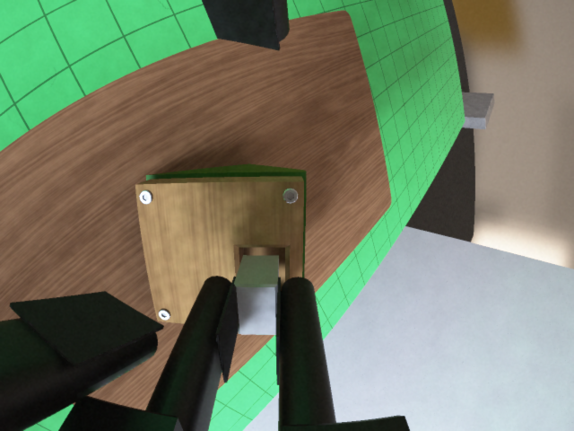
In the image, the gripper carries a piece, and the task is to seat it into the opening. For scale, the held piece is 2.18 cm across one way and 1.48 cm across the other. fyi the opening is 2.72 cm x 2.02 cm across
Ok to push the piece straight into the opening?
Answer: Yes. It's lined up and straight, so push it straight in.

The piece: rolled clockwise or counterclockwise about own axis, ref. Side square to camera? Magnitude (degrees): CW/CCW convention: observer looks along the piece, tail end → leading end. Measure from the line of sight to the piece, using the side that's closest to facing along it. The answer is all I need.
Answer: 9 deg counterclockwise
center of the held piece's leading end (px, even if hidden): [261, 277]
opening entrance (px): [262, 277]
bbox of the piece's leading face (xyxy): [245, 256, 277, 297]
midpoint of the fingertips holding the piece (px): [258, 300]
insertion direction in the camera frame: [0.00, -0.26, 0.97]
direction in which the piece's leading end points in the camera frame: [0.00, -0.26, 0.97]
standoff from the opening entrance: 3.7 mm
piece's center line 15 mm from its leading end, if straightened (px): [259, 295]
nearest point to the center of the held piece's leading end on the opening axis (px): [261, 281]
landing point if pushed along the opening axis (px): [262, 273]
